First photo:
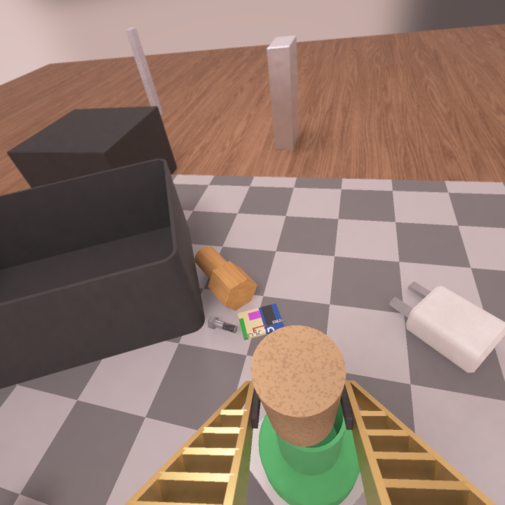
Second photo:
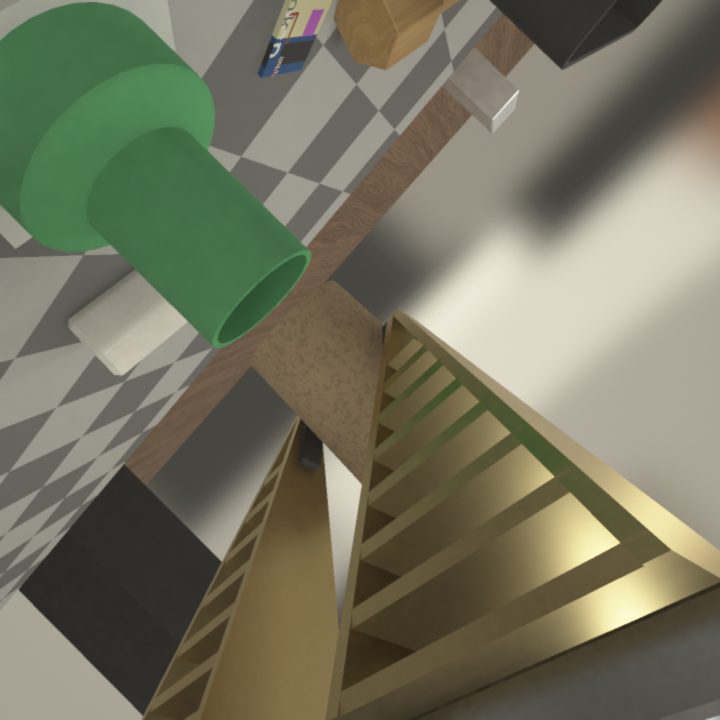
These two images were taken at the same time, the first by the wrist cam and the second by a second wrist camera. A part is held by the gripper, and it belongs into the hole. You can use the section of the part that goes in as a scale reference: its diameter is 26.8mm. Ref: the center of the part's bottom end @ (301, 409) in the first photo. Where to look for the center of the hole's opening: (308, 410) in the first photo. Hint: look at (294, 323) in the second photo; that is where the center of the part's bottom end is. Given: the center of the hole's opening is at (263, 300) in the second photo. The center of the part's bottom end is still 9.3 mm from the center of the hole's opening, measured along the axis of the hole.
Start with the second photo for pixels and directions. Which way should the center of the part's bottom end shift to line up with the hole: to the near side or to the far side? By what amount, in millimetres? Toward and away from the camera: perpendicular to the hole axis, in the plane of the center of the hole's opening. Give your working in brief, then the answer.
The second photo: leading end at (294, 323), hole at (263, 300)
The first photo: leading end at (301, 409), hole at (308, 410)
Let g be the gap along the axis, d the offset away from the second photo's camera, and s the offset downward in the second photo
s ≈ -1.0 mm
In the second photo it looks 8.1 mm out along the axis: 0.97 g + 0.22 d = 8.1
In the first photo it looks 0.2 mm out along the axis: 0.34 g + 0.83 d - 0.45 s = 0.2
Solving: g = 9.3 mm, d = -4.1 mm
Answer: far side, 4.1 mm
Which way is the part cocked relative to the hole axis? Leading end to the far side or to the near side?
far side
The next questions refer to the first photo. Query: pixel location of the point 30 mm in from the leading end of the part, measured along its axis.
(297, 375)
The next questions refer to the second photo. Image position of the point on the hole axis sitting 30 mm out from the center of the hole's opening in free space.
(359, 394)
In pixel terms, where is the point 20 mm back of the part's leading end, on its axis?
(360, 389)
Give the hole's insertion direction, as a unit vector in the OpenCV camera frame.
[-0.71, -0.70, 0.02]
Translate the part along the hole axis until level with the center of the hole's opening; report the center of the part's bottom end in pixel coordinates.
(263, 293)
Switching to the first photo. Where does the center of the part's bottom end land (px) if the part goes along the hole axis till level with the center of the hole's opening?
(301, 417)
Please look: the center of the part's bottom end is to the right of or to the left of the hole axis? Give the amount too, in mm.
left, 2.9 mm
